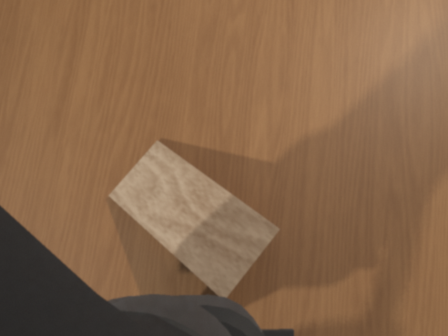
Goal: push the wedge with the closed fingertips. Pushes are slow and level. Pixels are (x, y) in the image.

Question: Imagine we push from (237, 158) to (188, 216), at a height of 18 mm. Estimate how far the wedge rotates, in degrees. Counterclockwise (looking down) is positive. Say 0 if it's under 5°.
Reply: 33
